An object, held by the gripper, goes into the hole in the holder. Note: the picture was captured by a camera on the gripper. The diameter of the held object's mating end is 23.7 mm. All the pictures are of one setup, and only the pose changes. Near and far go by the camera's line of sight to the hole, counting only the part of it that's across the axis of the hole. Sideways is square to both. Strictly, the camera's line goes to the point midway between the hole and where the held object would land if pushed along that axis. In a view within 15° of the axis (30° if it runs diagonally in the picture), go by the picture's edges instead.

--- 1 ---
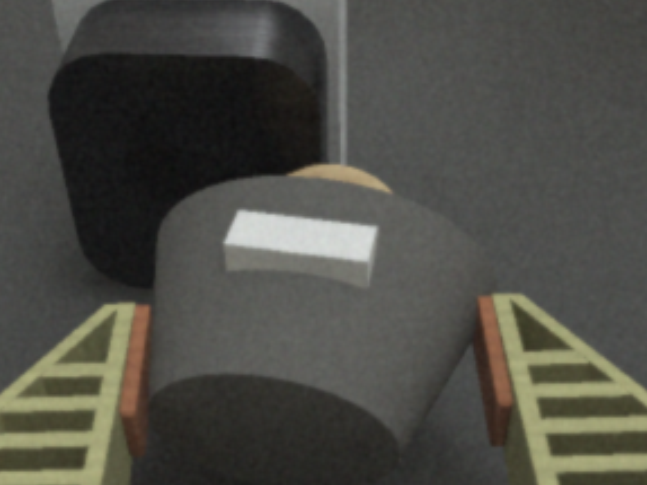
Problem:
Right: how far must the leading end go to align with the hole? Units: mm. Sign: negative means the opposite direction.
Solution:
-21.0
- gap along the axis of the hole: 12.0 mm

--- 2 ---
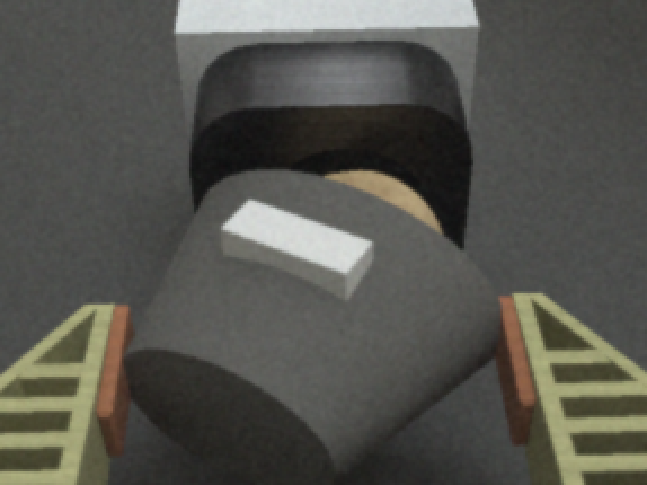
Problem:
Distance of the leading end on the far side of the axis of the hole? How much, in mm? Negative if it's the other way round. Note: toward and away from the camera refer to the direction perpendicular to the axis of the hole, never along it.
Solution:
-1.9
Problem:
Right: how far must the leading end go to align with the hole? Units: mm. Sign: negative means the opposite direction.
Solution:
-4.9
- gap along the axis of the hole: 6.2 mm

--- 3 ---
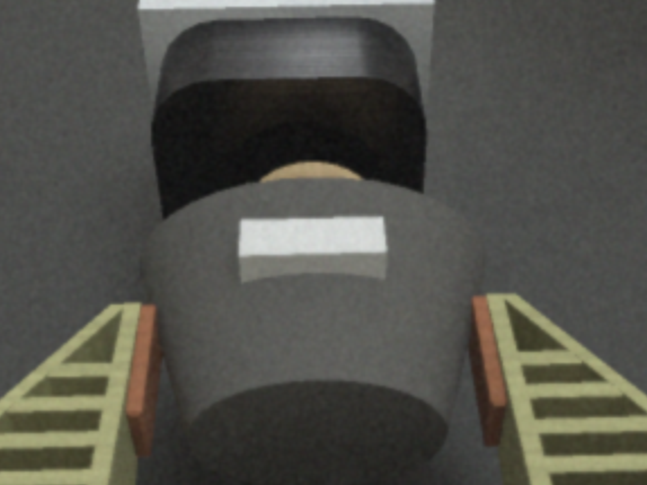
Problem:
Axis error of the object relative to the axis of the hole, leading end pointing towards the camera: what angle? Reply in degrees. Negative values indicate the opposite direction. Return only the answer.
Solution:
0.0
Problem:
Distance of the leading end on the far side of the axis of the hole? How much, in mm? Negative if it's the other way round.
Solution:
-1.8
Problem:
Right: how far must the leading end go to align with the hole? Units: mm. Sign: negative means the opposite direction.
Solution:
-1.0
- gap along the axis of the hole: 9.6 mm

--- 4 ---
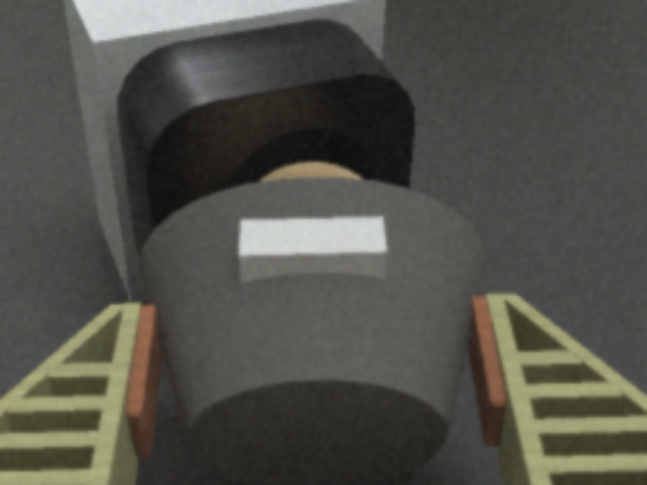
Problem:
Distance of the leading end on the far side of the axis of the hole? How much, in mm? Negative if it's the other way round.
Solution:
-0.2
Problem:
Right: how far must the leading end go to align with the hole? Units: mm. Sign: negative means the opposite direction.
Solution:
-0.2
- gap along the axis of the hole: 5.1 mm

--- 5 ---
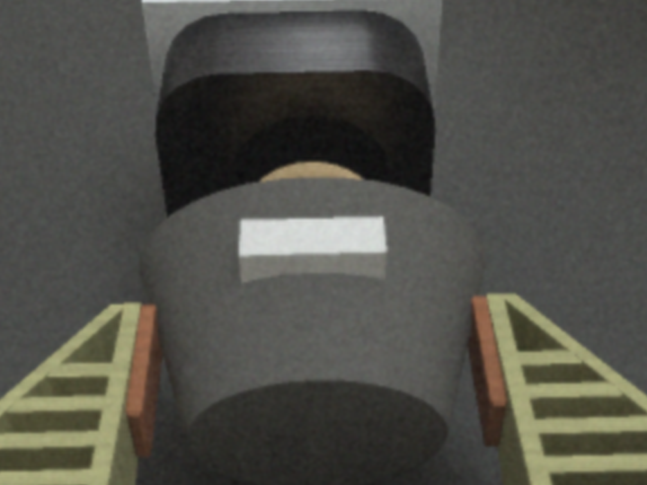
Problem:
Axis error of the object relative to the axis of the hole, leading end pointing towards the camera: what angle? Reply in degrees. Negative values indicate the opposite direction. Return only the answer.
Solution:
0.0
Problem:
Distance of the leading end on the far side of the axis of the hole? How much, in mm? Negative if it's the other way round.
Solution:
0.0
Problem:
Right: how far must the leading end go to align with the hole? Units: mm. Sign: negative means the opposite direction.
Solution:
0.0
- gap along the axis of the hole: 8.0 mm

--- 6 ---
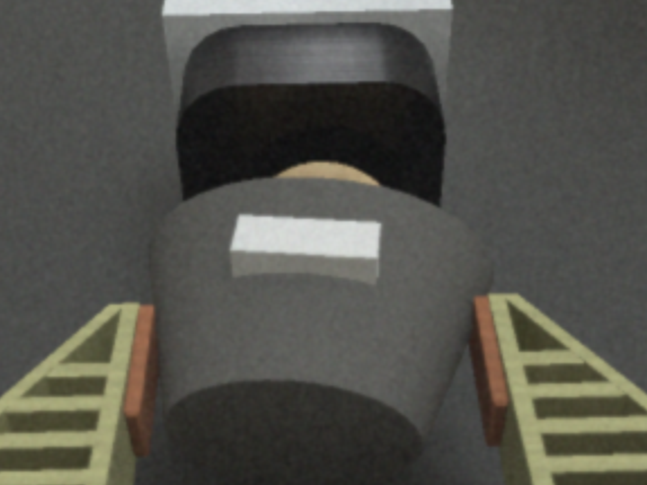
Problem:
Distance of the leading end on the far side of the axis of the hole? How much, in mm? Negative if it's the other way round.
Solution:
-4.1
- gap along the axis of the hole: 12.1 mm

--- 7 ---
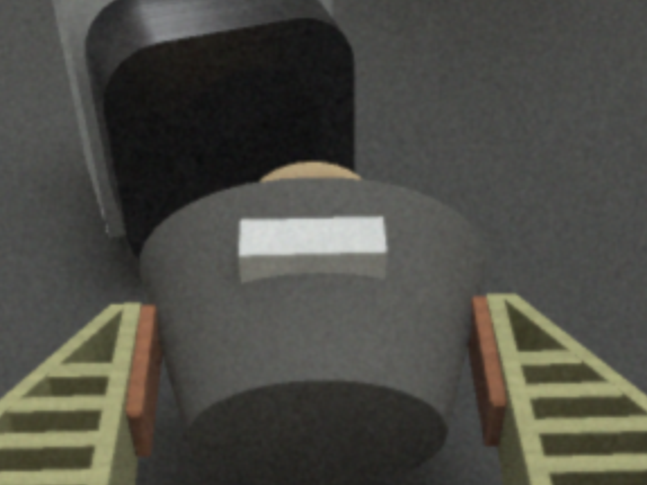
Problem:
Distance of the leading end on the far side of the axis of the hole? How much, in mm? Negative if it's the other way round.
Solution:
-0.8
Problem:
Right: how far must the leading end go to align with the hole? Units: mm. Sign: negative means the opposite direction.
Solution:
-2.7
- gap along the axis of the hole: 25.6 mm
